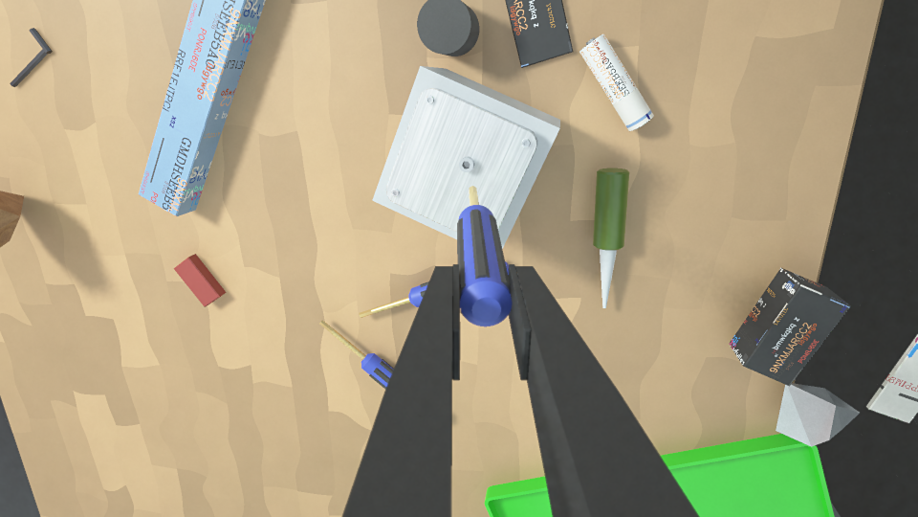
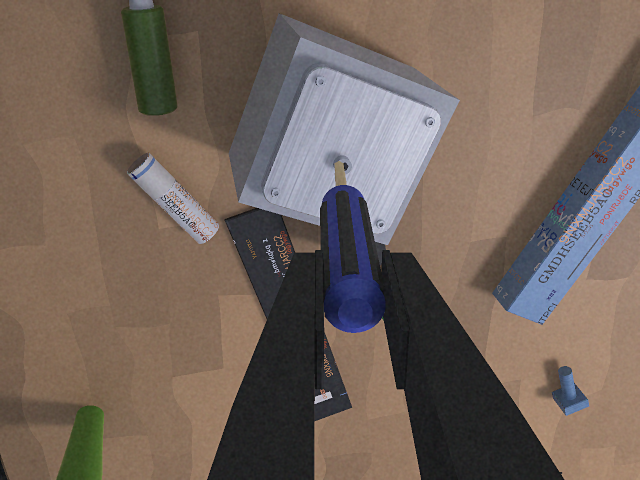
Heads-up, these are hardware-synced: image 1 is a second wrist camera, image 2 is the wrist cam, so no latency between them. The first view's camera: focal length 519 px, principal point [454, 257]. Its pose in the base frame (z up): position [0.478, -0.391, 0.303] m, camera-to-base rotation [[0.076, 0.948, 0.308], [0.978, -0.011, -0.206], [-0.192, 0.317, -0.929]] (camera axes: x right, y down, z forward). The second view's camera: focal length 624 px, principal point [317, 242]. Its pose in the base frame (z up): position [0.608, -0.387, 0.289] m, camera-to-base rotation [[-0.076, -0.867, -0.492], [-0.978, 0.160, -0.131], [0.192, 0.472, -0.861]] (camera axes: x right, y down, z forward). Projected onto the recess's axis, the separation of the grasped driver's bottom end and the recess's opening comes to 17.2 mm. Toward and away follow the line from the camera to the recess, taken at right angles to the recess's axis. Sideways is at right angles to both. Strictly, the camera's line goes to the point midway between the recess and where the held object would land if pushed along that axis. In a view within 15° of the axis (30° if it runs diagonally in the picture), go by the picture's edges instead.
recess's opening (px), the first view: [466, 165]
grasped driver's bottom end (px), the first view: [472, 189]
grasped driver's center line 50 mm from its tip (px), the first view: [477, 230]
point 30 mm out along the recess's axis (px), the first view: [453, 176]
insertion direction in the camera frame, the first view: [0.19, -0.32, 0.93]
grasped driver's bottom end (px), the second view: [338, 165]
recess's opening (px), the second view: [343, 166]
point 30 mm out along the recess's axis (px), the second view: [363, 198]
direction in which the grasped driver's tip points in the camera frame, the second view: [0.00, -0.40, 0.92]
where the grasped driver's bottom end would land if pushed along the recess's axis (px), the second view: [329, 149]
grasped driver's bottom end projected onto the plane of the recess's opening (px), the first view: [478, 182]
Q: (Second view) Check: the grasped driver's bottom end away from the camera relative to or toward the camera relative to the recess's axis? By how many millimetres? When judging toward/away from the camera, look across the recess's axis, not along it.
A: toward, 10 mm
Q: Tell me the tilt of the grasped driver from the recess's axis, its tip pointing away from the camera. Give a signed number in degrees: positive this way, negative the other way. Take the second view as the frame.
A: 10
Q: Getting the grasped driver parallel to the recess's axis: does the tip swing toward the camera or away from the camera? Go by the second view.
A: toward
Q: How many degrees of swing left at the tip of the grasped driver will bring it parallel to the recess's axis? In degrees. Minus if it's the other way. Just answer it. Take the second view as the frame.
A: 7
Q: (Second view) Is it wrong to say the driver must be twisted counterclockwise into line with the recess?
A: Yes
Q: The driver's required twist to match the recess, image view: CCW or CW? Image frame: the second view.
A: CW
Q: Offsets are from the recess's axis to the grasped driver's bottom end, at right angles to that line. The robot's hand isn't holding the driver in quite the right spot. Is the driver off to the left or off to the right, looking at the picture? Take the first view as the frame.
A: It's off to the right.
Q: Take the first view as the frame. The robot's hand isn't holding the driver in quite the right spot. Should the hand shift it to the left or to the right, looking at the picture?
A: It should shift it to the left.
